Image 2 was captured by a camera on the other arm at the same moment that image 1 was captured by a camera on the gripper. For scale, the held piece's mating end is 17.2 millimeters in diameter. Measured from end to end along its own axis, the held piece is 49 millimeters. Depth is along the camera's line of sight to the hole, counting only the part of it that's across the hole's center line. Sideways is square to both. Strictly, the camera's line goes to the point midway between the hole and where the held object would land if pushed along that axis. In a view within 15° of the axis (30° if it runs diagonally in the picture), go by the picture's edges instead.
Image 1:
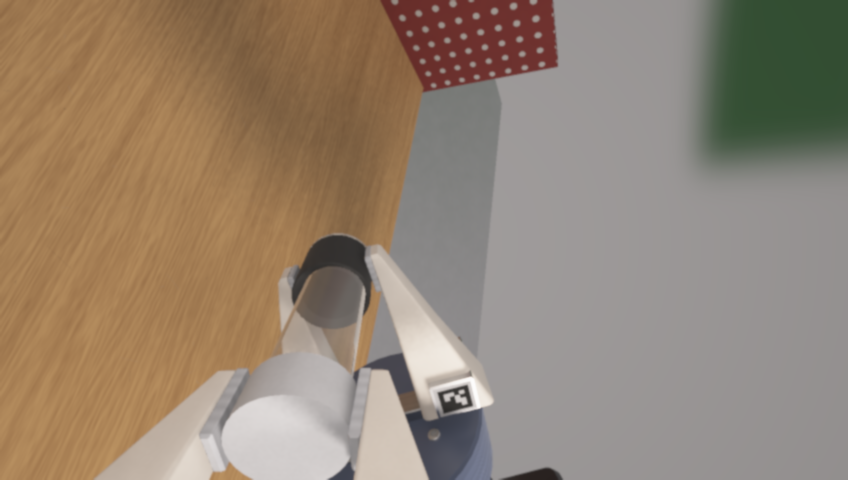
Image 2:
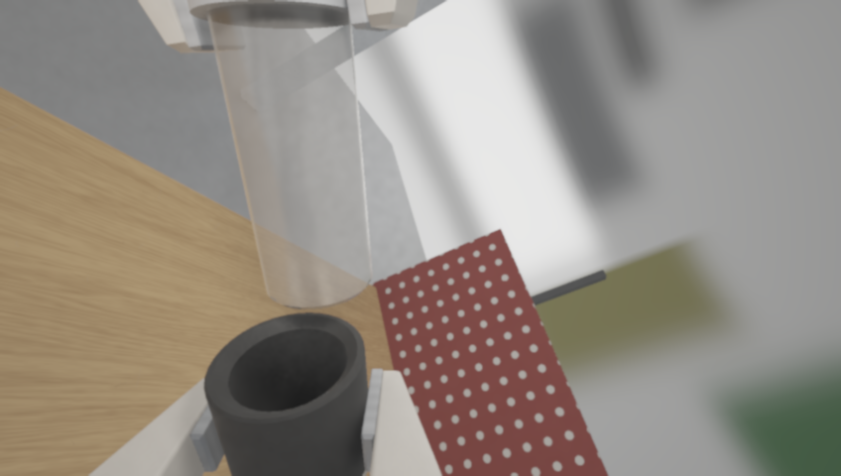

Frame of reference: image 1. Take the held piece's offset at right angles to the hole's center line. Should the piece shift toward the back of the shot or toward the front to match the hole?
Toward the back
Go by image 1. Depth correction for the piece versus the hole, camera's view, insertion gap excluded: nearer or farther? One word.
farther
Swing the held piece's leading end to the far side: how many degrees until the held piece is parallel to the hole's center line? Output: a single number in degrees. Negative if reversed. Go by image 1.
-0.5
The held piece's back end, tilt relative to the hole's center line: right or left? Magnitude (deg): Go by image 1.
1.9 deg left
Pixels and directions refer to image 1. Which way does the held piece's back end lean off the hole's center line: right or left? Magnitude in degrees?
1.9 deg left
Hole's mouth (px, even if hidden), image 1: (331, 297)
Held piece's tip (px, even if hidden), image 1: (335, 291)
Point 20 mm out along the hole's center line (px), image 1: (321, 337)
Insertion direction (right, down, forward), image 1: [-0.10, -0.39, 0.92]
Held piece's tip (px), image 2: (321, 283)
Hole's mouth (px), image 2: (288, 355)
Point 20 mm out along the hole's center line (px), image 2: (267, 244)
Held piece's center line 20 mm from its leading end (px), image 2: (304, 165)
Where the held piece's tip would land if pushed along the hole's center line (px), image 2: (327, 329)
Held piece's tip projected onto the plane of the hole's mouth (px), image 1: (338, 275)
